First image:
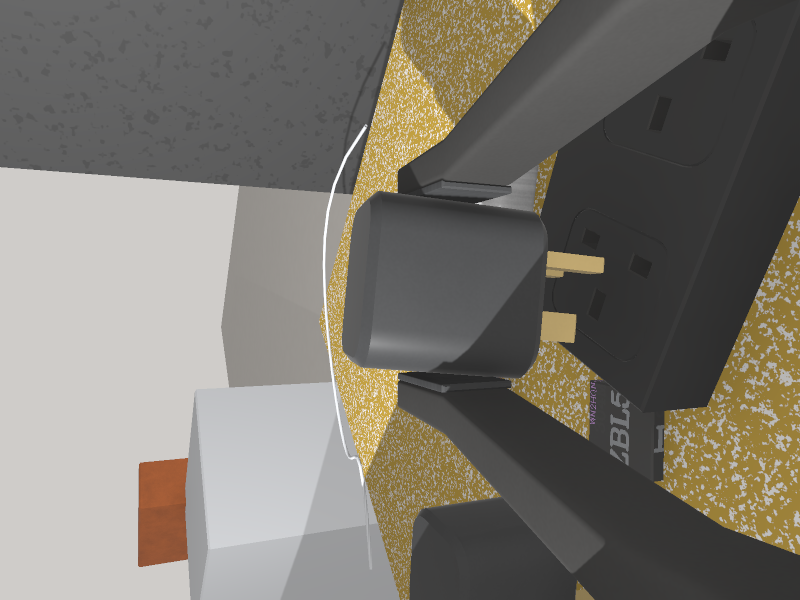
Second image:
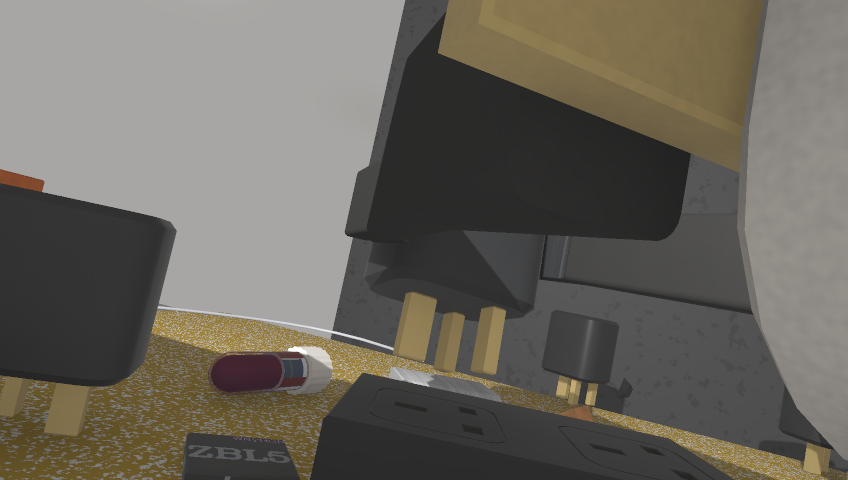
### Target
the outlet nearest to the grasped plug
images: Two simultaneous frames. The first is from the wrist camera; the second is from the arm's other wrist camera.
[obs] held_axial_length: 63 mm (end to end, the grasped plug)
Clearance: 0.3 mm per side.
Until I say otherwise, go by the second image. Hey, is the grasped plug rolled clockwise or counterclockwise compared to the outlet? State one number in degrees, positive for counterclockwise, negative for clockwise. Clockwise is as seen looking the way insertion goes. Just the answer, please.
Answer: 25
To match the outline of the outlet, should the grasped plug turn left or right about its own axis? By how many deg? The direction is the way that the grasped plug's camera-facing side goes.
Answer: left, 25 degrees
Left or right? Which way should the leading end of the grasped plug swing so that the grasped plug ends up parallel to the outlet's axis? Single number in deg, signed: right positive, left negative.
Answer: -1
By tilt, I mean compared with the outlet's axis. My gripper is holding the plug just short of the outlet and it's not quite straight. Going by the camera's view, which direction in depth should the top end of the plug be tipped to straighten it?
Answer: Toward the camera
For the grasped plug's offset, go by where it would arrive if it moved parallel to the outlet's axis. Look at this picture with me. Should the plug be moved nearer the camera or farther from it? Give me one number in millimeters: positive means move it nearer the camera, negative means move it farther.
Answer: -5.8 mm
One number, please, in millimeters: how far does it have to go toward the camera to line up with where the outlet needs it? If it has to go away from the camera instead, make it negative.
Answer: -5.8 mm
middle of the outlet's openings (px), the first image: [603, 281]
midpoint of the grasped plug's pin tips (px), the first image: [575, 302]
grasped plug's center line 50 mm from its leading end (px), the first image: [403, 284]
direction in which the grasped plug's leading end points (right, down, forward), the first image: [0.97, 0.09, 0.21]
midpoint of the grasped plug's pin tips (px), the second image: [432, 364]
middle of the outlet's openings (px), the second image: [436, 412]
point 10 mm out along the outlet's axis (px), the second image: [443, 377]
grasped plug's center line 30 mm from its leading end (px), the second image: [452, 261]
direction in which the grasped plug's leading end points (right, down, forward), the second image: [-0.20, 0.93, -0.30]
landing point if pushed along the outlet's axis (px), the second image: [422, 413]
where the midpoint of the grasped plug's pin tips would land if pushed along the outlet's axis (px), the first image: [611, 302]
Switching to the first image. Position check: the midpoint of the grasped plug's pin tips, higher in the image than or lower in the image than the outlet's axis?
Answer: lower
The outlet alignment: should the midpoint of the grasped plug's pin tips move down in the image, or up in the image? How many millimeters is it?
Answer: up, 6.0 mm
